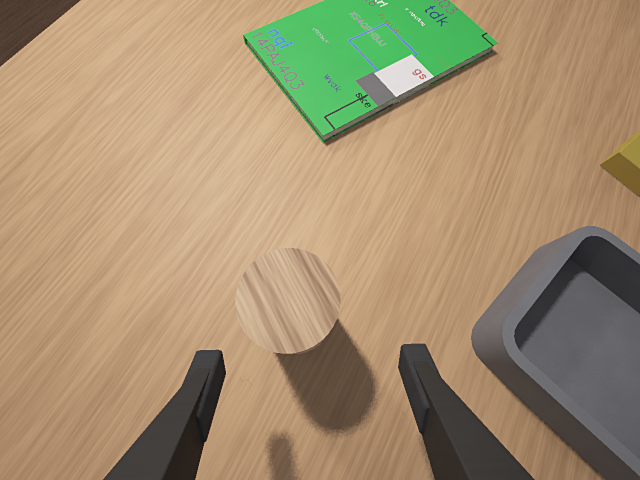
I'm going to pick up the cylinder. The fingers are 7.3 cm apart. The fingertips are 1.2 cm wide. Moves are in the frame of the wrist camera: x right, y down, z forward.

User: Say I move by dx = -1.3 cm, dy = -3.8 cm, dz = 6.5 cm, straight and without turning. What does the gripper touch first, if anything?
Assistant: Nothing

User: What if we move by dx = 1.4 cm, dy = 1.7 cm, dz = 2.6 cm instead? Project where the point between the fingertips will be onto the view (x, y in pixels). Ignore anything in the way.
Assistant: [342, 374]

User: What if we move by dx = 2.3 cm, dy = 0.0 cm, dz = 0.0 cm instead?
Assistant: [367, 359]

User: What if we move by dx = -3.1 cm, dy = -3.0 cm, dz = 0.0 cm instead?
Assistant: [237, 288]

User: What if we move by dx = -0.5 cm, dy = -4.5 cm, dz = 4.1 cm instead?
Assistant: [305, 248]

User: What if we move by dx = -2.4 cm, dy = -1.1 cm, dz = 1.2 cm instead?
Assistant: [260, 324]

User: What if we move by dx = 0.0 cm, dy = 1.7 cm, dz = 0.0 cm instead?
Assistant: [312, 400]

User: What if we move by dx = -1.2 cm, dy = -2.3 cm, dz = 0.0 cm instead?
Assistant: [284, 303]

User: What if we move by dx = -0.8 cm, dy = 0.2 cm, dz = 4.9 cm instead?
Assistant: [301, 331]
